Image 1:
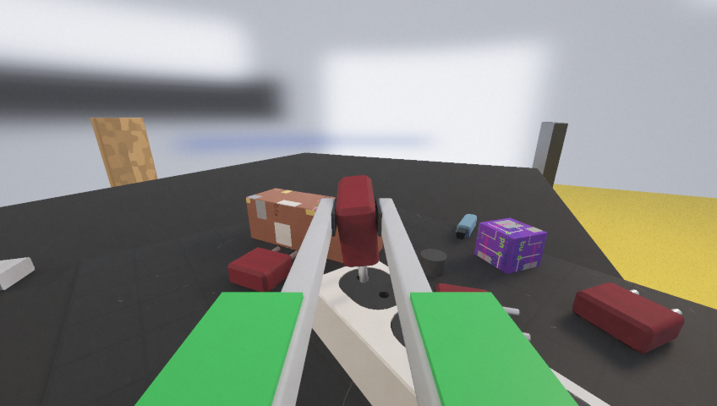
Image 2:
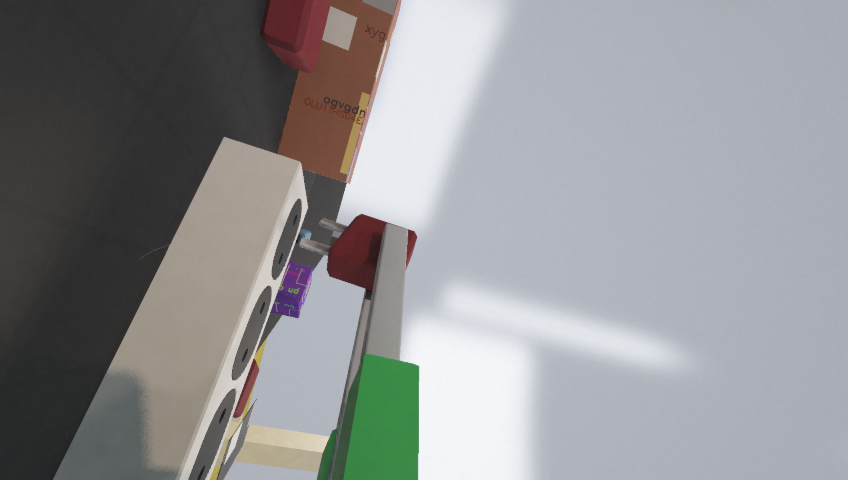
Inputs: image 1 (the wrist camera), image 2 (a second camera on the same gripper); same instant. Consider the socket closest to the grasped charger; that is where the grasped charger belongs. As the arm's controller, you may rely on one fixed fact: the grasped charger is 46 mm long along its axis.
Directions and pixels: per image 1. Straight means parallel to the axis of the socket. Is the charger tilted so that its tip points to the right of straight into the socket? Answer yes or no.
yes
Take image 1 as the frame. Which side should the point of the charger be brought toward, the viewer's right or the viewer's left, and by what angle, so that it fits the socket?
The viewer's left, 5°
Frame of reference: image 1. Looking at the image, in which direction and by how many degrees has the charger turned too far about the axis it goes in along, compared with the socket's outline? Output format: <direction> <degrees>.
clockwise 36
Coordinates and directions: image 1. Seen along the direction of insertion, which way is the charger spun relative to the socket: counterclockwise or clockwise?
It's spun clockwise.
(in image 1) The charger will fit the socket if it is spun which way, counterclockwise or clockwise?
counterclockwise
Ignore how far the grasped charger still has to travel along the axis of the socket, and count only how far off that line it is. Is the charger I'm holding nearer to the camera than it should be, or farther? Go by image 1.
It's farther than it should be.
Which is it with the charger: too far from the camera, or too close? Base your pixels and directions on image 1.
Too far from the camera, 4.0 mm.
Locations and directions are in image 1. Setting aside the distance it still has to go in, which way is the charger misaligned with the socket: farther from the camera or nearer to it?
Farther
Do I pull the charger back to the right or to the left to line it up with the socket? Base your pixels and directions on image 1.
right
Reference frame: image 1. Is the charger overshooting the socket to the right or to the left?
left
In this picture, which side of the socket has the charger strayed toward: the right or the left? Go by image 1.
It has strayed toward the left.
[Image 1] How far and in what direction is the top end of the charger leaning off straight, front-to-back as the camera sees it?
12° toward the camera
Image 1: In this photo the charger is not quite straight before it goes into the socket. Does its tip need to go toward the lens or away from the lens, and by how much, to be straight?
Toward the lens, 12°
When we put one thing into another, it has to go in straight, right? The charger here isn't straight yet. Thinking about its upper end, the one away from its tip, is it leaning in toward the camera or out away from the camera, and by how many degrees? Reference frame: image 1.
In toward the camera, 12 degrees.
